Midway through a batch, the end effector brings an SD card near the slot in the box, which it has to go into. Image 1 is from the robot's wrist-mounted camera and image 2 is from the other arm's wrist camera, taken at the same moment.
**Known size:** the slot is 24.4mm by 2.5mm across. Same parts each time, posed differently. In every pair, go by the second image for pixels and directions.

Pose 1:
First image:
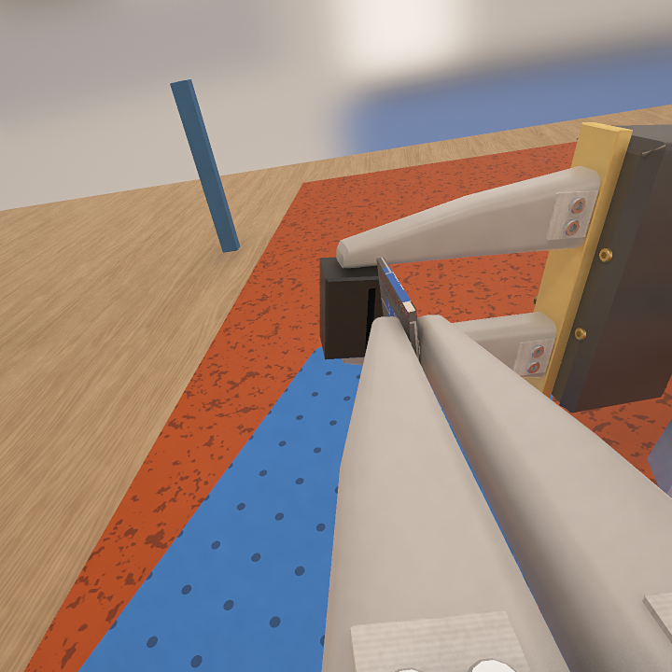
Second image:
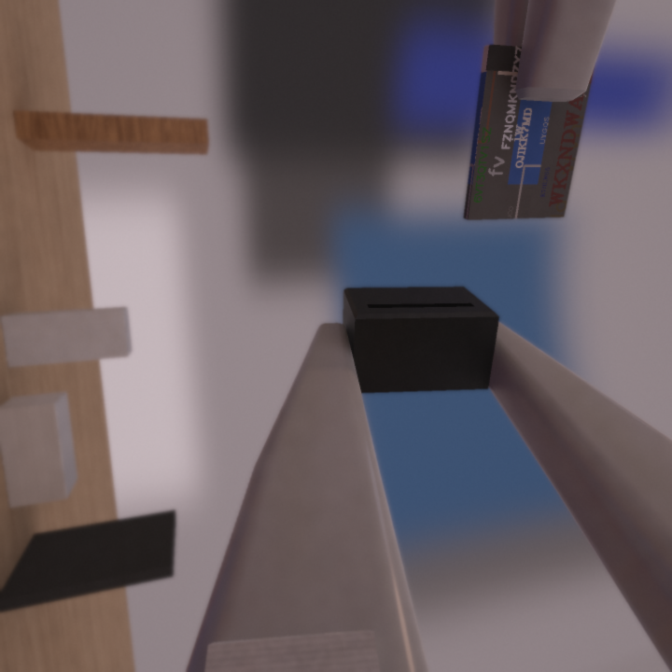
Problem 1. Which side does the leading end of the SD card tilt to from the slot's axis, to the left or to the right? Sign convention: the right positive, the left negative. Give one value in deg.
0
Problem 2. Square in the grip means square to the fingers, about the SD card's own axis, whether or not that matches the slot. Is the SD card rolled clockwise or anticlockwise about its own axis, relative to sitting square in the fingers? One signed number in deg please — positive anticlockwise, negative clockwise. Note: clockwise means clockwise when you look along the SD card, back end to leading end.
+10
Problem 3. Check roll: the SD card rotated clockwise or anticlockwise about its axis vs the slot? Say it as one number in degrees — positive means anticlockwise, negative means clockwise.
+10
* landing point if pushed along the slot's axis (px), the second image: (501, 303)

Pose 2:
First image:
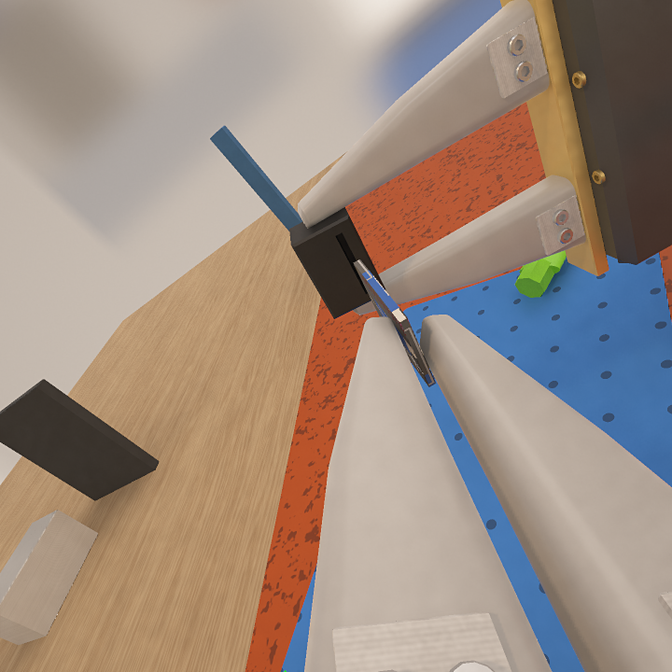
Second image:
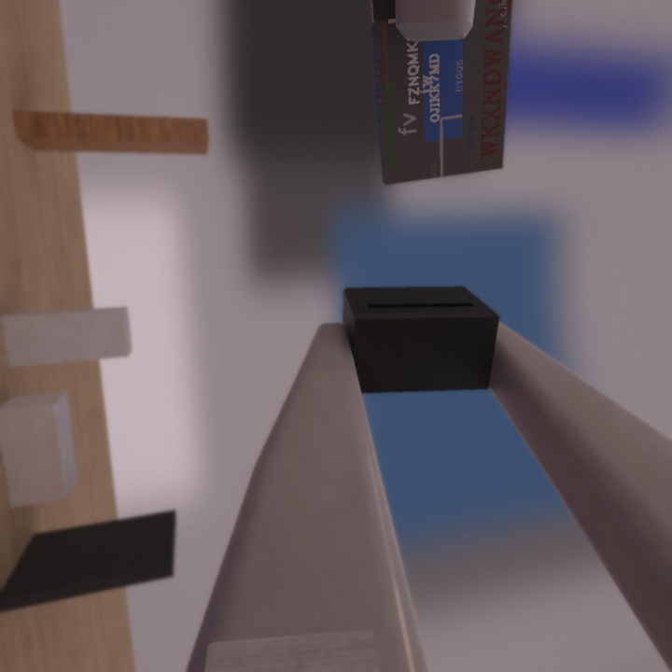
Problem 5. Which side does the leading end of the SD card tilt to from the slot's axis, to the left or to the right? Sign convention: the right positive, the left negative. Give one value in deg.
+6
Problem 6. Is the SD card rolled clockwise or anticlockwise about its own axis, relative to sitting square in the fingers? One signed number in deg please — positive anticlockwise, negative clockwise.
+26
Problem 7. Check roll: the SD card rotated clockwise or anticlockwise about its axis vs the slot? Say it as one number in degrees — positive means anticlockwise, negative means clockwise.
-1
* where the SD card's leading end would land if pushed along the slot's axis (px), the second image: (429, 308)

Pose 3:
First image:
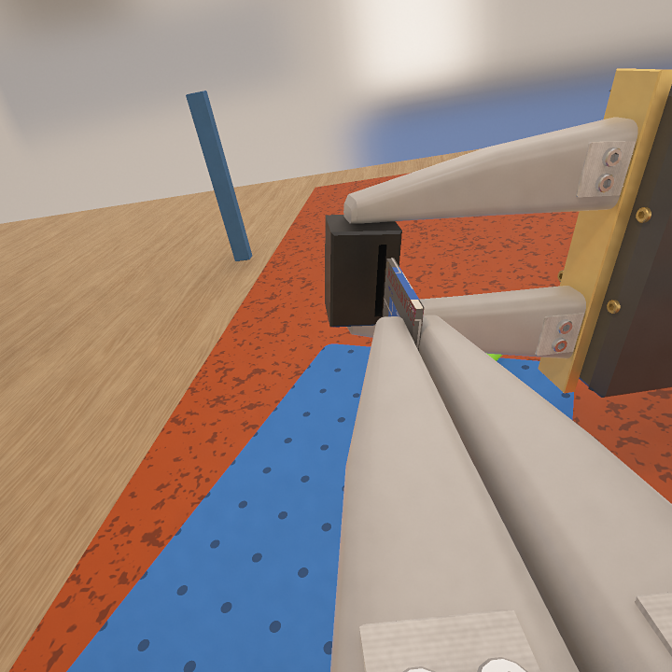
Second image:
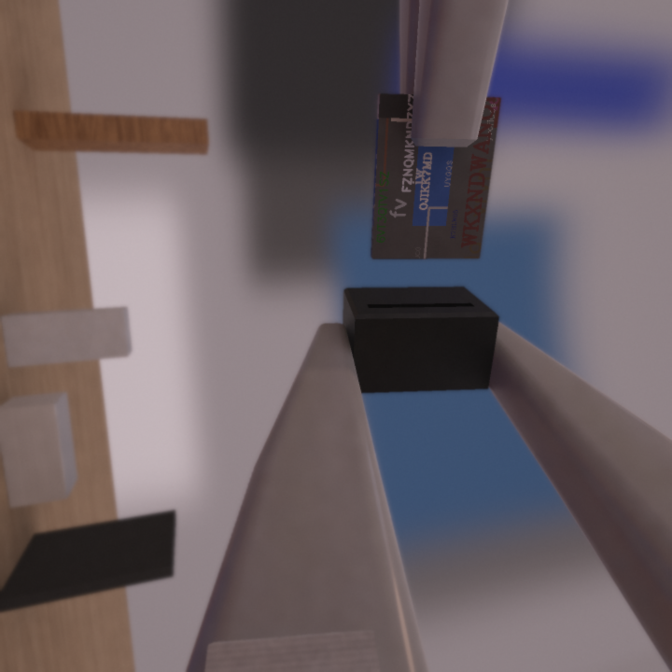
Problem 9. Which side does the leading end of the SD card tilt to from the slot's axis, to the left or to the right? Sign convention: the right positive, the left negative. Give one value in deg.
0
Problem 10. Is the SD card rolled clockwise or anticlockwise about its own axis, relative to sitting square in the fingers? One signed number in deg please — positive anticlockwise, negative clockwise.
0
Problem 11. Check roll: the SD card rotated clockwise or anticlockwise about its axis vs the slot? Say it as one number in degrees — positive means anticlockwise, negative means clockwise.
0
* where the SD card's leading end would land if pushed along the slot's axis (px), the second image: (420, 305)

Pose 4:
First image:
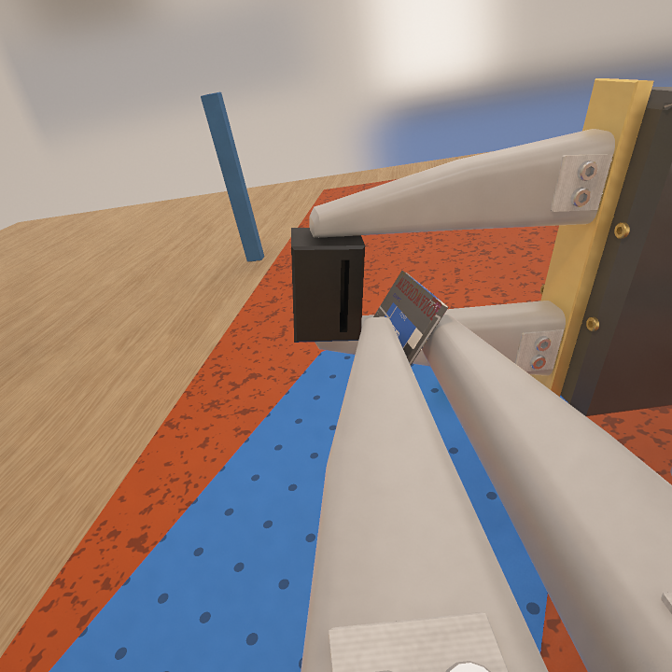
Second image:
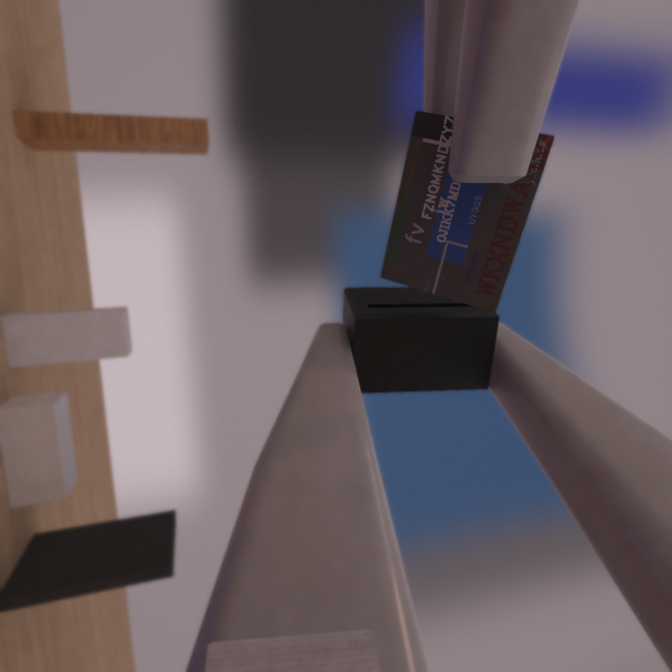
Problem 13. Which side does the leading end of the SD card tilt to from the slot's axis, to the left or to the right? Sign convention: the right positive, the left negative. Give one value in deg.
-9
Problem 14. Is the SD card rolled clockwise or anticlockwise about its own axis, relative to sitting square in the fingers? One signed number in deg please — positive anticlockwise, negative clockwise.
-30
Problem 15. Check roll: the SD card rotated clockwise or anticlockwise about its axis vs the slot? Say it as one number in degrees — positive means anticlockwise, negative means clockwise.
-30
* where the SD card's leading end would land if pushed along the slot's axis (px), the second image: (433, 322)

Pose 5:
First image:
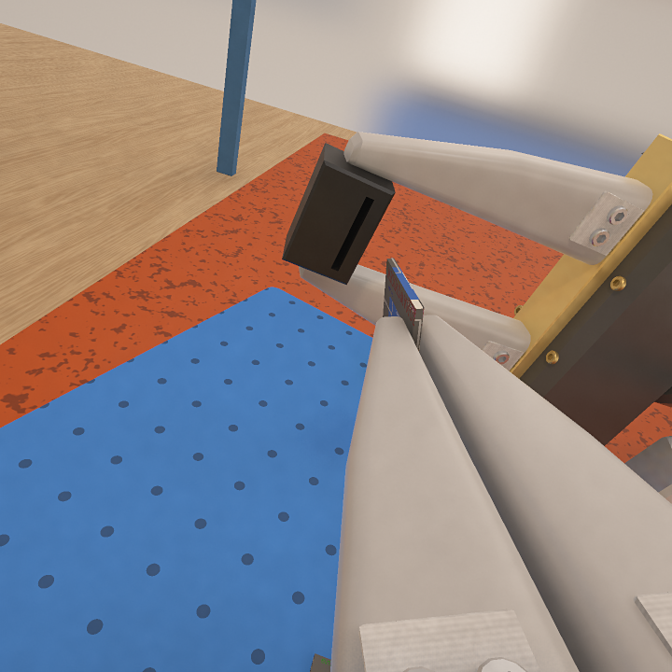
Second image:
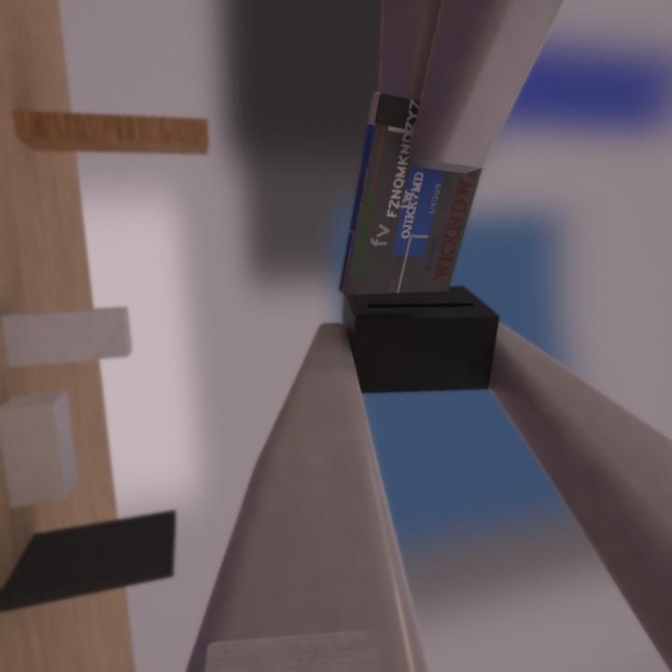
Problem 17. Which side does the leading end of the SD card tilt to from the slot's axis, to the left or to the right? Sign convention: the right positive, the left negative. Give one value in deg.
-9
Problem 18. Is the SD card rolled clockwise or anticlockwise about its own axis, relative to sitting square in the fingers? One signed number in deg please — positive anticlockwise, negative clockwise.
0
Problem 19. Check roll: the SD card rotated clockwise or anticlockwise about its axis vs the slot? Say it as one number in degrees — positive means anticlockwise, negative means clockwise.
+23
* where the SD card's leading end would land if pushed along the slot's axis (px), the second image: (393, 332)
